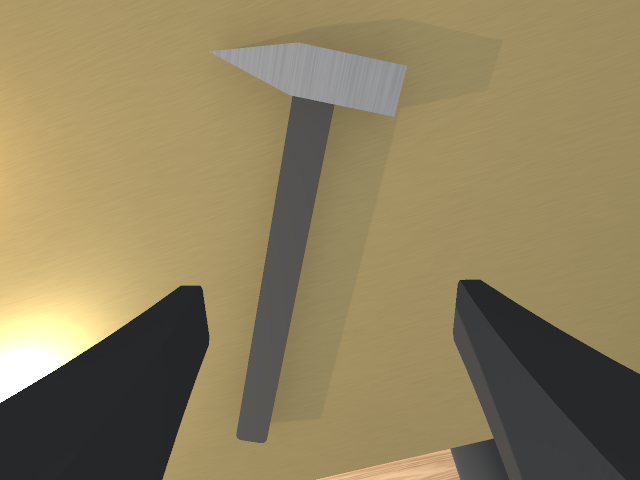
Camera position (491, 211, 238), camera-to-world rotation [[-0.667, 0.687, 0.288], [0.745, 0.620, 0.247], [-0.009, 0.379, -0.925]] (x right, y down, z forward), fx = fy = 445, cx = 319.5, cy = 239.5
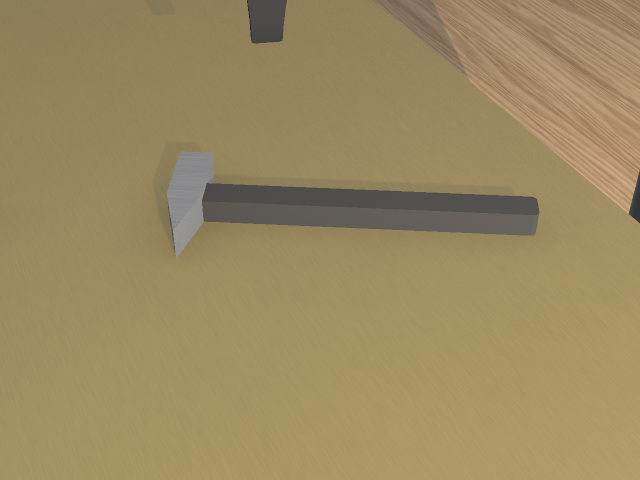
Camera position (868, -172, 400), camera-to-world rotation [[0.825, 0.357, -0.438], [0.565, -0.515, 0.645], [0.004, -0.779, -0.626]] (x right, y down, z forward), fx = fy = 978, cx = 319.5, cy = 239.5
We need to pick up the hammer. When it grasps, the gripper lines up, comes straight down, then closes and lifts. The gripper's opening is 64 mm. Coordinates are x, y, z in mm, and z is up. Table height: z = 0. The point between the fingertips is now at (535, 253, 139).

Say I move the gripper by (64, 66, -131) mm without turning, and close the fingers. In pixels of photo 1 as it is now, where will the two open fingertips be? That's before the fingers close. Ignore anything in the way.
(284, 328) and (390, 326)

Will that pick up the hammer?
No.

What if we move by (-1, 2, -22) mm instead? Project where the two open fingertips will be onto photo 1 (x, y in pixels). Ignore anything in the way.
(231, 278) and (443, 273)

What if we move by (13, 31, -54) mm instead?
(283, 305) and (445, 302)

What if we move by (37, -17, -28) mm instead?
(118, 309) and (311, 305)

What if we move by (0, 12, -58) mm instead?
(269, 251) and (435, 248)

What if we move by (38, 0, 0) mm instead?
(126, 398) and (353, 395)

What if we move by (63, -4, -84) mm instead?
(162, 299) and (298, 296)
